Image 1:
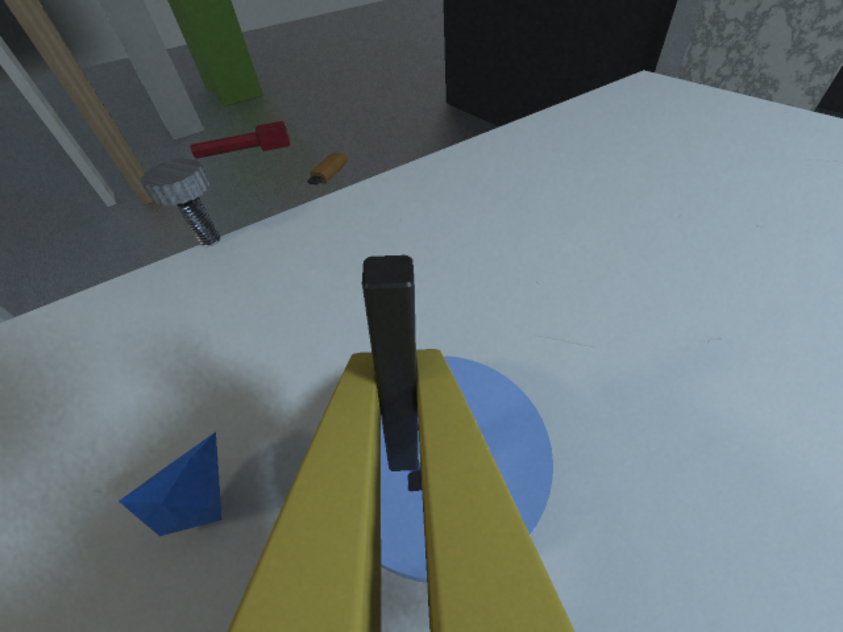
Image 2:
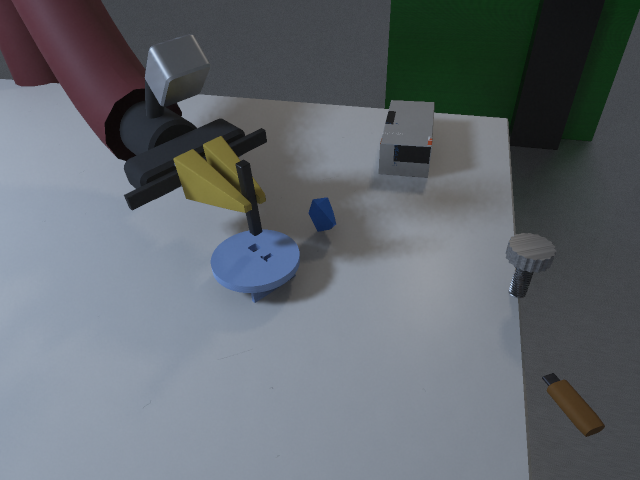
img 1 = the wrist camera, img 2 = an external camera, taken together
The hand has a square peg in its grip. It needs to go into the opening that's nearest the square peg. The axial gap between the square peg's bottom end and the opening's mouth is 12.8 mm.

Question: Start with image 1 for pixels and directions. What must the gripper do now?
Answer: Tilt the square peg's rear end 4.6° left, pivoting on its lower end. Shift the square peg 3.1 mm right and 0.9 mm towards the camera. Then slide it straight in.

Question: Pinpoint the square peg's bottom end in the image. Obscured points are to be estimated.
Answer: [403, 457]

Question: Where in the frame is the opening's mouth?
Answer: [420, 476]

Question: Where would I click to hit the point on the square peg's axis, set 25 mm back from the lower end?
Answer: [398, 401]

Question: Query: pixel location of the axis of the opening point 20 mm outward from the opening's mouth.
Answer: [413, 444]

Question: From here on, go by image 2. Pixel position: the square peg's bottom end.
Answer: [256, 232]

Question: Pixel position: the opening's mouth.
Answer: [254, 247]

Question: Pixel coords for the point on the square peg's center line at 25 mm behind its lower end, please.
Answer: [250, 205]

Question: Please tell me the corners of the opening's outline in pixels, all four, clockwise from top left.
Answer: [247, 247], [255, 243], [261, 247], [253, 252]

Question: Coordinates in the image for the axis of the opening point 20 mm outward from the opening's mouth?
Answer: [251, 226]

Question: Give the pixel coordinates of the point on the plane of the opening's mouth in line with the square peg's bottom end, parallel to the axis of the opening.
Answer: [258, 245]

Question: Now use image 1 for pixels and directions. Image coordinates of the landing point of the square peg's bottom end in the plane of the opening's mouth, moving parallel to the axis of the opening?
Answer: [408, 476]
